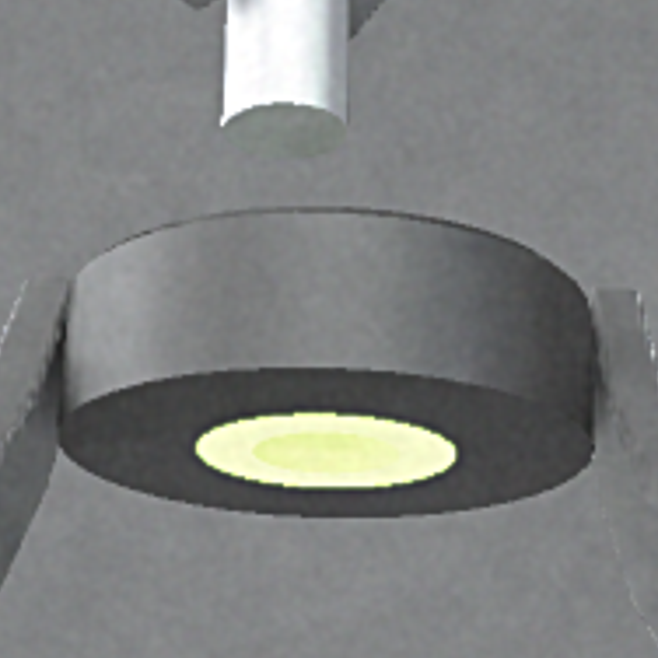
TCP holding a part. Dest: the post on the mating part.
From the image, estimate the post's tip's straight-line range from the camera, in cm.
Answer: 13.3 cm
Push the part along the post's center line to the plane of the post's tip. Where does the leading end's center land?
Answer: (332, 126)
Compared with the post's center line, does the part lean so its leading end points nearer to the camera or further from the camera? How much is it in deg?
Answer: Nearer, 1°
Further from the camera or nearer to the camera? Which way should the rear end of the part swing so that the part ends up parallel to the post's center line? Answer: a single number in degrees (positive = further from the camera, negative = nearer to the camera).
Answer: -1
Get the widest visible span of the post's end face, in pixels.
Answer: 124 px
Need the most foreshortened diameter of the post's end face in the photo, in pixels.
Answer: 57 px
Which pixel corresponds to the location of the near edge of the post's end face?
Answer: (284, 101)
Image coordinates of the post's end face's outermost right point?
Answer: (347, 132)
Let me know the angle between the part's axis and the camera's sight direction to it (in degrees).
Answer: 69°
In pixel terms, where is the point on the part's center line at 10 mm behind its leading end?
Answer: (326, 439)
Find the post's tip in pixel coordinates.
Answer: (285, 131)
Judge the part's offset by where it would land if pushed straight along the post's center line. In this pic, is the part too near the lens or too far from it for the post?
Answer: Too near
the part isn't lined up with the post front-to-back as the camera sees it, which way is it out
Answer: forward, toward the camera
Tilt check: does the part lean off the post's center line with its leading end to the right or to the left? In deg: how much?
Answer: Right, 1°
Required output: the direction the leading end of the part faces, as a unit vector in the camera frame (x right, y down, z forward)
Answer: [0.02, -0.92, 0.38]
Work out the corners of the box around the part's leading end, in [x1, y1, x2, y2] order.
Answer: [73, 201, 587, 387]
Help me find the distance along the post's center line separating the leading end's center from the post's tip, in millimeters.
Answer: 14.8 mm
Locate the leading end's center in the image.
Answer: (331, 307)
